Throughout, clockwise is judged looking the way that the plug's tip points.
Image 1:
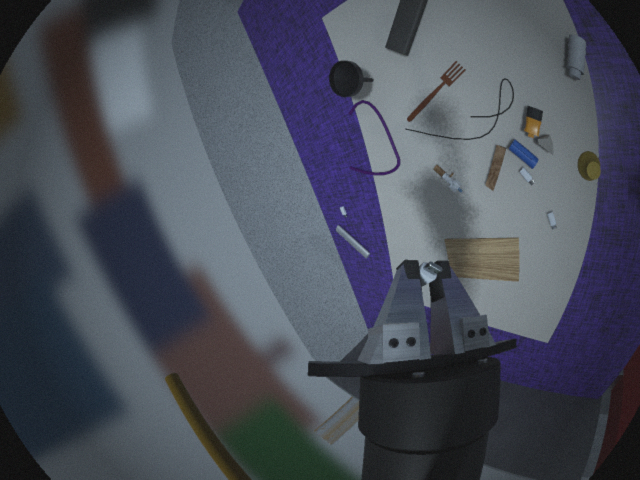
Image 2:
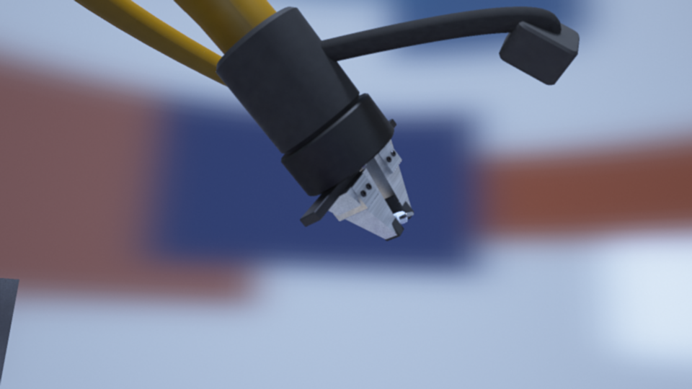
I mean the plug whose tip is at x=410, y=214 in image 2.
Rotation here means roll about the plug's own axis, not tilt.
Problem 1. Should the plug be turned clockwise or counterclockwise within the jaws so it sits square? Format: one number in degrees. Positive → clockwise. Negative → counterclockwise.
28
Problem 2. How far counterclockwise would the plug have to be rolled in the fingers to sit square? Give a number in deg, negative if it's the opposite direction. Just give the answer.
-28
